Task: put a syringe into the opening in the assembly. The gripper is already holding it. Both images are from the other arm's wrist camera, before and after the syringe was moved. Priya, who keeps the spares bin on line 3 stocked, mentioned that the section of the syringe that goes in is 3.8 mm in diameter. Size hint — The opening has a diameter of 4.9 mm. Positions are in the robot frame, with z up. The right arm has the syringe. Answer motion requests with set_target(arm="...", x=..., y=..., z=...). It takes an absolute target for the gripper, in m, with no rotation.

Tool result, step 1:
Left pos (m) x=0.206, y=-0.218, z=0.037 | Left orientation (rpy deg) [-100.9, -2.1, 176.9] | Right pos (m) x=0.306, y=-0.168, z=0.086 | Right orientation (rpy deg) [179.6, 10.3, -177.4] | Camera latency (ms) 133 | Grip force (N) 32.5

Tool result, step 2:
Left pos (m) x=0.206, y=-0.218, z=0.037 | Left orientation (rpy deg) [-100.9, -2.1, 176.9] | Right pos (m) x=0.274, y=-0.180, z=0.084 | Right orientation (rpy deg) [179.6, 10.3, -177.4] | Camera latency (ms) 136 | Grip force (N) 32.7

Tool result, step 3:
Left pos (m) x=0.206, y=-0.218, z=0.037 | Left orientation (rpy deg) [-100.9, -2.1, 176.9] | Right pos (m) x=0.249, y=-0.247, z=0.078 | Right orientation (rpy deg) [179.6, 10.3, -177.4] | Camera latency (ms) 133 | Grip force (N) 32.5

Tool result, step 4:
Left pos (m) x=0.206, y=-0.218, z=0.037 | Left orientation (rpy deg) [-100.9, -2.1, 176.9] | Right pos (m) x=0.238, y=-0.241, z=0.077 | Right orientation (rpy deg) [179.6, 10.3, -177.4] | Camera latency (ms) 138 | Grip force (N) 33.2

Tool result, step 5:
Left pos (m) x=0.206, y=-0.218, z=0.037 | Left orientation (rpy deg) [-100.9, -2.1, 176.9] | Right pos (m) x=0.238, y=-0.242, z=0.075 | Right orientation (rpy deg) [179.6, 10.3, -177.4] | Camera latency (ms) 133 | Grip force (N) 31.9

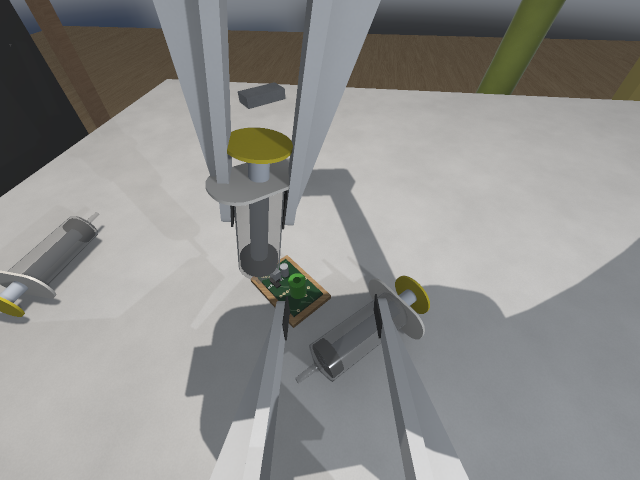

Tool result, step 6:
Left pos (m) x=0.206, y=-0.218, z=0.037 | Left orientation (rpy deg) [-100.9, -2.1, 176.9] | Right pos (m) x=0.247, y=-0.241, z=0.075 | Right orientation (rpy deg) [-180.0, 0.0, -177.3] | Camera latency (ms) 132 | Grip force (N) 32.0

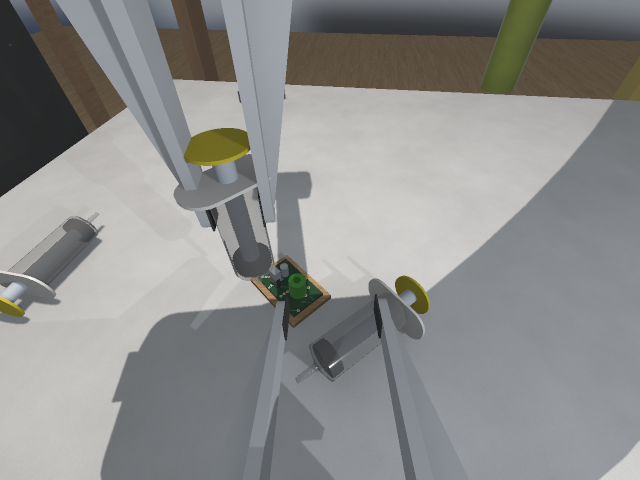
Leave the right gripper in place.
set_target(arm="right", x=0.247, y=-0.241, z=0.075)
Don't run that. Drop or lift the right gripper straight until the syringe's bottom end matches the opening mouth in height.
set_target(arm="right", x=0.247, y=-0.241, z=0.064)
